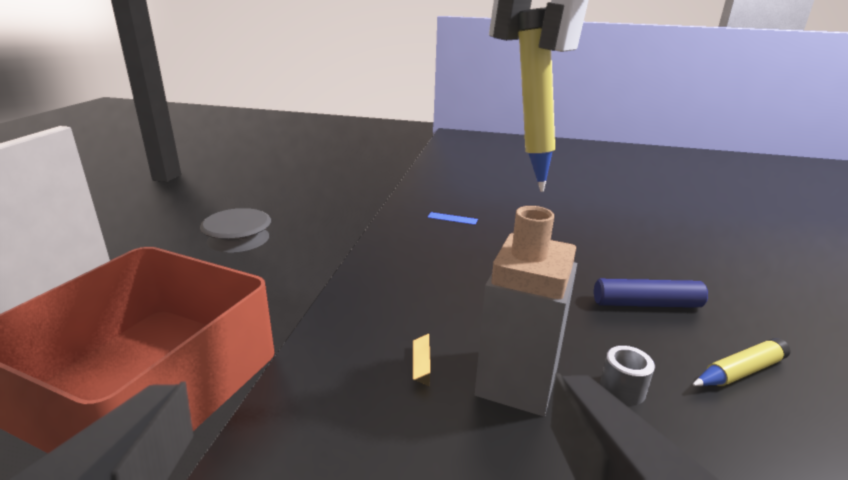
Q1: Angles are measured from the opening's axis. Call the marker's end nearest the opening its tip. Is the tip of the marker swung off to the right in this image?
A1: Yes.
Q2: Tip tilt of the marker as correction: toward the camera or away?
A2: As correction, the tip should be tilted 5° away from the camera.
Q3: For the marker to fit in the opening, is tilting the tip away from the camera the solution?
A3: Yes
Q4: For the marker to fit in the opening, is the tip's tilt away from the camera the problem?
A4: No
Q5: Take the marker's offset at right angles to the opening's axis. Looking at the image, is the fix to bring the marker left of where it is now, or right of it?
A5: The fix is to bring it left.
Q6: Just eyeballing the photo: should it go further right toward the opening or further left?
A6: It should go further left.
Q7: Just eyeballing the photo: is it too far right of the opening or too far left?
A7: It's too far right.
